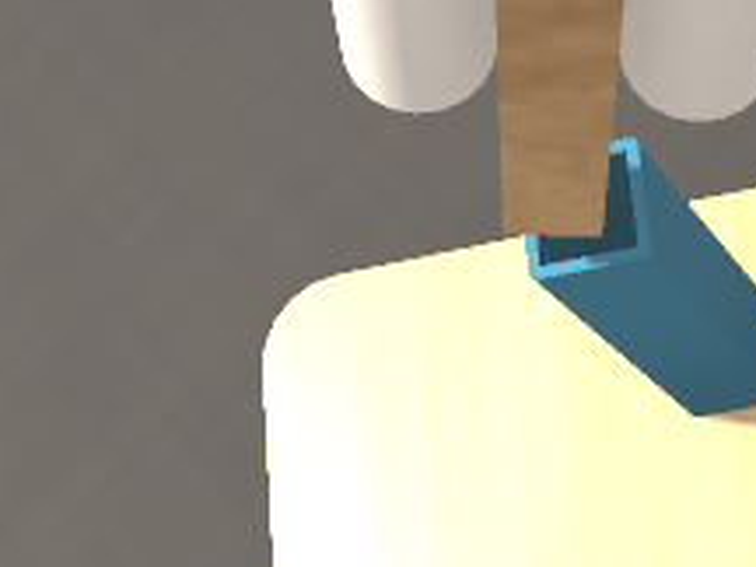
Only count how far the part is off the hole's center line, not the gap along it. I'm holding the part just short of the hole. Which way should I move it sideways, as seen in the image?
Right.
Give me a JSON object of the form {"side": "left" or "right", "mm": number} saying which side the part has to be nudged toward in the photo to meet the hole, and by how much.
{"side": "right", "mm": 0.9}
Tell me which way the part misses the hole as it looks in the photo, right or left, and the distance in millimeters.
Left, 0.9 millimeters
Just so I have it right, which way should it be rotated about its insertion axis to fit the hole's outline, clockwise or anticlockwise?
Anticlockwise
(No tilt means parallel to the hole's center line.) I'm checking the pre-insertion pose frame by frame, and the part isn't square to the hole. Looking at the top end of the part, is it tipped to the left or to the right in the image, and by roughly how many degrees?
To the right, about 19°
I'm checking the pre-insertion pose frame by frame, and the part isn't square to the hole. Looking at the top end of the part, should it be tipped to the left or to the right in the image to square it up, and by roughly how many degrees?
To the left, about 19°
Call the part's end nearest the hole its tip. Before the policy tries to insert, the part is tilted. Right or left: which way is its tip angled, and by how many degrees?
Left, 19 degrees
